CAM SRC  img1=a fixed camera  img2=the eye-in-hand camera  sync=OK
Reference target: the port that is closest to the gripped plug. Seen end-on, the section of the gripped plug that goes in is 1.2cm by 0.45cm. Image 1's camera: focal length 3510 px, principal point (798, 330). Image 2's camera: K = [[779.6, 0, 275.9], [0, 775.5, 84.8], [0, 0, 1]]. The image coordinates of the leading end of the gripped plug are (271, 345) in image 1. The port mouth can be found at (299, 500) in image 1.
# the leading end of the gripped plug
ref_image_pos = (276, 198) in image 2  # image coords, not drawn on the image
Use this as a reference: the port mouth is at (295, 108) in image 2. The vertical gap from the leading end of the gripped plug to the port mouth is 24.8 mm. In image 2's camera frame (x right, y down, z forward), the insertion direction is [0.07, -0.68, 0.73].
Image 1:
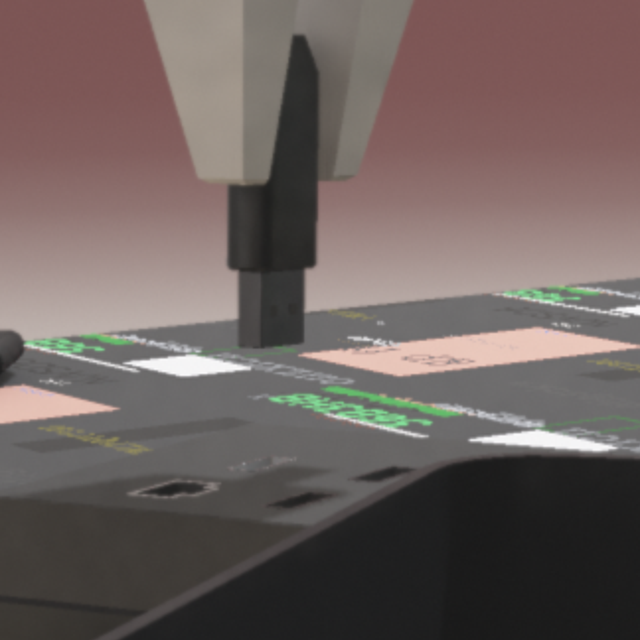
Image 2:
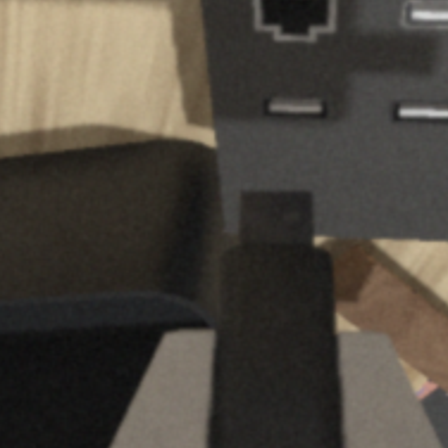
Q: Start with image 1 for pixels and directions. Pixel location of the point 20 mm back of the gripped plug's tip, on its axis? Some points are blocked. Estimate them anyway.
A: (272, 217)

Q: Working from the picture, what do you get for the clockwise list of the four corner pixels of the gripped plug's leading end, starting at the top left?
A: (236, 347), (281, 342), (305, 343), (260, 348)

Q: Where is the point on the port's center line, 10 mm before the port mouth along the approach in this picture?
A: (298, 437)

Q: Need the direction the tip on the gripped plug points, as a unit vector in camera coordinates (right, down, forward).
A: [-0.02, 1.00, 0.08]

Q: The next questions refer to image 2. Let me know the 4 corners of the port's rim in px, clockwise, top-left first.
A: (262, 98), (327, 100), (327, 118), (263, 116)

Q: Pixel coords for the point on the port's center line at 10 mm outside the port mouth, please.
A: (292, 146)

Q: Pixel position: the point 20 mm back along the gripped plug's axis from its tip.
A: (276, 303)

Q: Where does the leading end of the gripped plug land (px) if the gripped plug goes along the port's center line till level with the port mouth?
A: (284, 95)

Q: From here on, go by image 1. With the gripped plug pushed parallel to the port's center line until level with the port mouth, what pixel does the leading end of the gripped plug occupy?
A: (275, 501)

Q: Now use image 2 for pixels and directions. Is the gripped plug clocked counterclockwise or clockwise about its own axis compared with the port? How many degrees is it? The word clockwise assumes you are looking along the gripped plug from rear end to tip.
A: 1° clockwise

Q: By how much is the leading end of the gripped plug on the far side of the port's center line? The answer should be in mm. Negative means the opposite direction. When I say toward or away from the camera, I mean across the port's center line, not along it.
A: -3.2

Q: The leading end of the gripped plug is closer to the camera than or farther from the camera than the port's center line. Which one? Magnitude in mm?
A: 3.2 mm closer

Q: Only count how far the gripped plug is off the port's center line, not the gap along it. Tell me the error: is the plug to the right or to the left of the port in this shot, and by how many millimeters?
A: To the left, 2.1 millimeters

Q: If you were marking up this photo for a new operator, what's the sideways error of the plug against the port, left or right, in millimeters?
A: Left, 2.1 mm

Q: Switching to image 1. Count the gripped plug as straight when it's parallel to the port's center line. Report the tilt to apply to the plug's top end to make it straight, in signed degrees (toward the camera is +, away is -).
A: +3°

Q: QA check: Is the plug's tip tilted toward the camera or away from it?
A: The tip is tilted 3° toward the camera.

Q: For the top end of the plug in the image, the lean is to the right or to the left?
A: right
